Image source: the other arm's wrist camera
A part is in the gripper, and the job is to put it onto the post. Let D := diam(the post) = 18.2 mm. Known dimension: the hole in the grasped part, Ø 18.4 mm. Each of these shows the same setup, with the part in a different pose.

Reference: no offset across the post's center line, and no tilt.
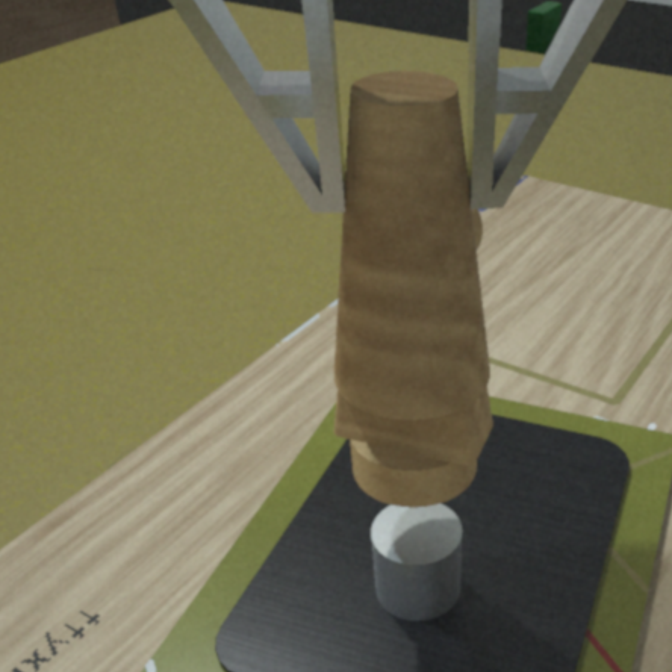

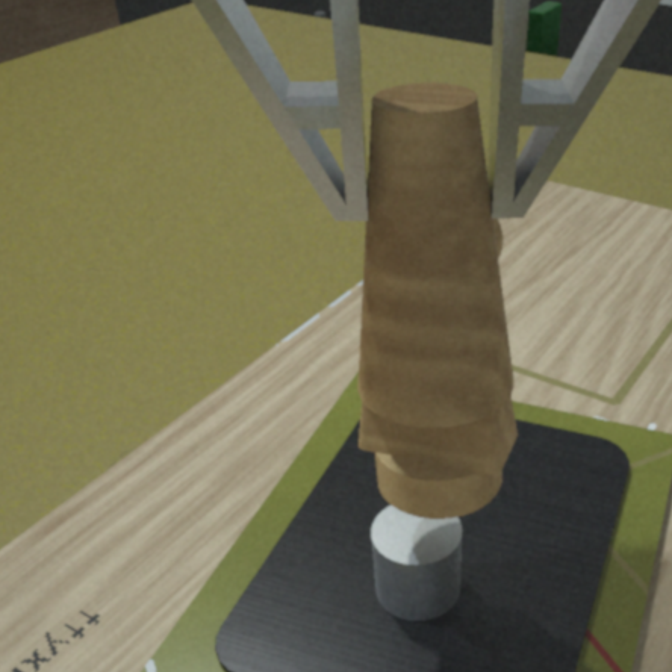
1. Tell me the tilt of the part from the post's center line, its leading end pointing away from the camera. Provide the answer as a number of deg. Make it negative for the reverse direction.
-3

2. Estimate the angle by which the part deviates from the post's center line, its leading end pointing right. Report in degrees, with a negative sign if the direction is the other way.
2

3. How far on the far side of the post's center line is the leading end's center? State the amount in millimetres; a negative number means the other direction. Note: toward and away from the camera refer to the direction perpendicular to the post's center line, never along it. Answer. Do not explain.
-2
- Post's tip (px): (416, 530)
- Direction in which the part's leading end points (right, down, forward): [0.03, 0.77, 0.64]
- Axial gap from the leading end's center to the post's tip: 16 mm

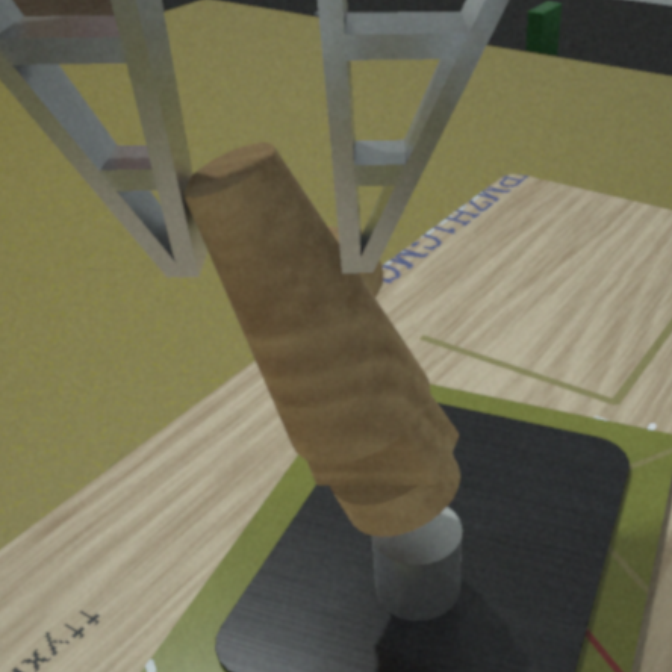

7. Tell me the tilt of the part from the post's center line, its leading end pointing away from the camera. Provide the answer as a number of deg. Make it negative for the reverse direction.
0

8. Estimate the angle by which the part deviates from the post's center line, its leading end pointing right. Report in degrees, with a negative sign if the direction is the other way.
20

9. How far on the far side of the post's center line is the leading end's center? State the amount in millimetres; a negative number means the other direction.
0
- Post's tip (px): (416, 530)
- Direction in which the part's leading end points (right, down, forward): [0.33, 0.68, 0.66]
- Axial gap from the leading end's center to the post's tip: 11 mm

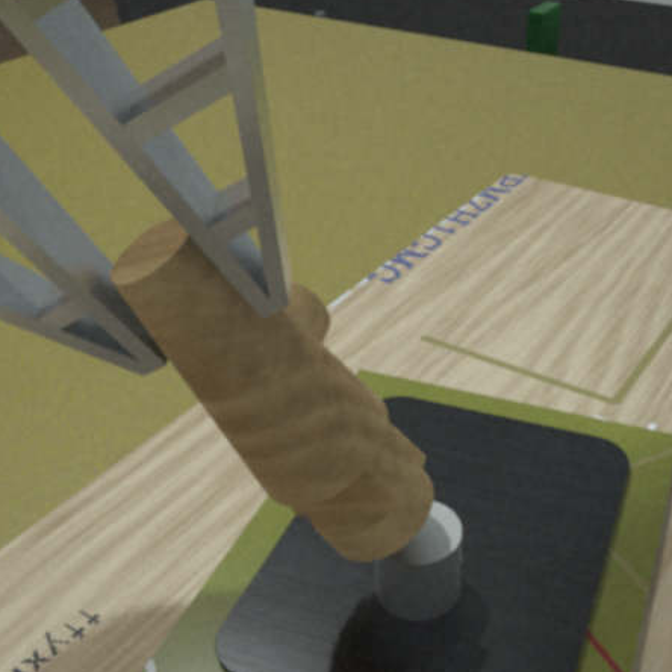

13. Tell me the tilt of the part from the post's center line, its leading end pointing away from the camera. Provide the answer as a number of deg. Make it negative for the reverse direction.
5

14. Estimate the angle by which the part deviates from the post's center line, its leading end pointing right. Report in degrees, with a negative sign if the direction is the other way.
27

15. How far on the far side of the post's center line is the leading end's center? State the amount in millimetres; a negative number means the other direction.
1
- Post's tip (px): (416, 530)
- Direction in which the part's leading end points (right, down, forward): [0.44, 0.59, 0.68]
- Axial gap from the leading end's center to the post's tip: 5 mm
